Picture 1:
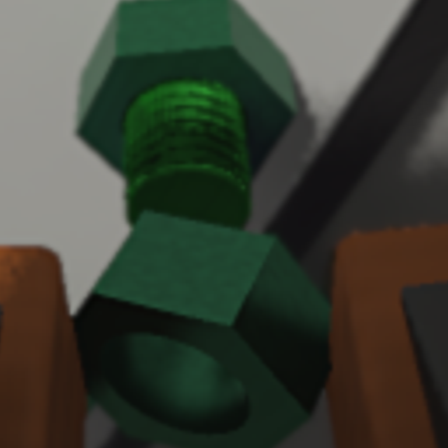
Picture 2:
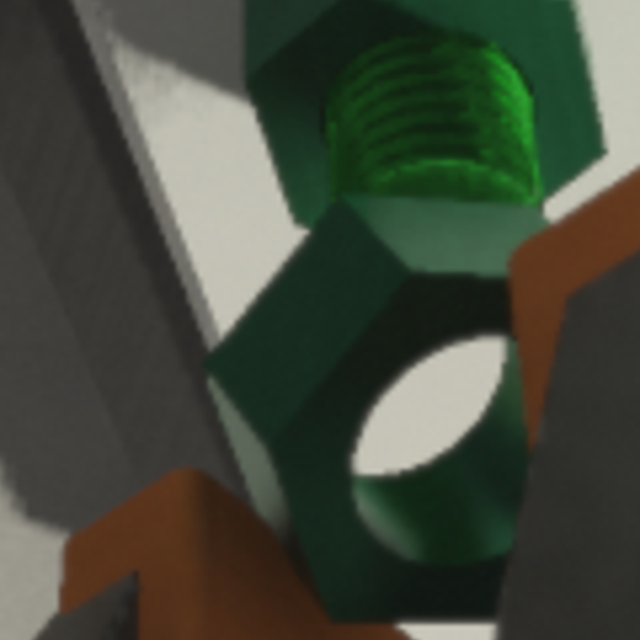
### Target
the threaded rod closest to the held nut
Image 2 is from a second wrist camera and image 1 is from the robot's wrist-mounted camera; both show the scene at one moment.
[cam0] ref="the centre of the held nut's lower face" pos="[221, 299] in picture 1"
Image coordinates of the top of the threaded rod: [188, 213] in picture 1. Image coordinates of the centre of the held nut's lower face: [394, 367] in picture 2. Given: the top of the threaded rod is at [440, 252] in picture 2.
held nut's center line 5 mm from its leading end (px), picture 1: [186, 362]
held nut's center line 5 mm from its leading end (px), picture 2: [450, 430]
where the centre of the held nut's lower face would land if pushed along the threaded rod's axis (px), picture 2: [386, 257]
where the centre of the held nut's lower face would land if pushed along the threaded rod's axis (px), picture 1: [216, 224]

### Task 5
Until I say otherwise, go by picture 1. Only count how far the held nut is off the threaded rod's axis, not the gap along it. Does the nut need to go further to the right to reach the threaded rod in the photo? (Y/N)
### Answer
N

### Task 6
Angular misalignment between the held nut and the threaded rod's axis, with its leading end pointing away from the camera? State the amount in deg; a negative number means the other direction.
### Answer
2

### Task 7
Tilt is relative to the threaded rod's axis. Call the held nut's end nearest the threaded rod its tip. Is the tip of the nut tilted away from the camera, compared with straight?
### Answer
Yes

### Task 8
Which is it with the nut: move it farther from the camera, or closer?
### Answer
Move it closer to the camera, 1 mm.

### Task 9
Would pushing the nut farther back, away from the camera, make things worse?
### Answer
Yes
